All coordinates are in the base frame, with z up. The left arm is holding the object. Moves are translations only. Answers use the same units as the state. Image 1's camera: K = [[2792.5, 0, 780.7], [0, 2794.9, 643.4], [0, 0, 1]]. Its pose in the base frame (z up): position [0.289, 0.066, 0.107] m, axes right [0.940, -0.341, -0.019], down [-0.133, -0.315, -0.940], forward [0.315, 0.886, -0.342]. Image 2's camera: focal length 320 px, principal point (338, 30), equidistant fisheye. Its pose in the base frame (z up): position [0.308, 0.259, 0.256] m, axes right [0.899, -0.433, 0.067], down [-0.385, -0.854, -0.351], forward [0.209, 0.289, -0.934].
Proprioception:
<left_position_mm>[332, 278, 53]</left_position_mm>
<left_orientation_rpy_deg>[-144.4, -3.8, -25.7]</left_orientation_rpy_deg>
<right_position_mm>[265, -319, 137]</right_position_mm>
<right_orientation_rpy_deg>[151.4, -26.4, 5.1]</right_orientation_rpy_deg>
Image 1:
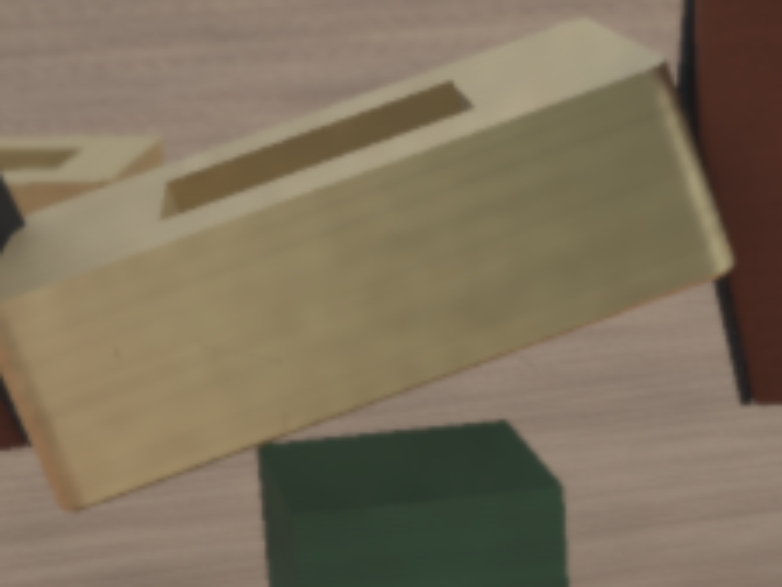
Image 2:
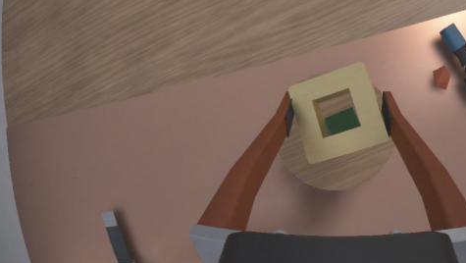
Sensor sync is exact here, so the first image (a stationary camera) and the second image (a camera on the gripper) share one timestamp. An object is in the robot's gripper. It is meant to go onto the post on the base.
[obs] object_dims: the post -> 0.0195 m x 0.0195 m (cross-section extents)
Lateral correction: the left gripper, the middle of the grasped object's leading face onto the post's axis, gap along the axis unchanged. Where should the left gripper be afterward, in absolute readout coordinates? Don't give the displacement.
[331, 271, 53]
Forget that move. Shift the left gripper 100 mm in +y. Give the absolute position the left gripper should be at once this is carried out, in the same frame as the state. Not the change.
[332, 378, 53]
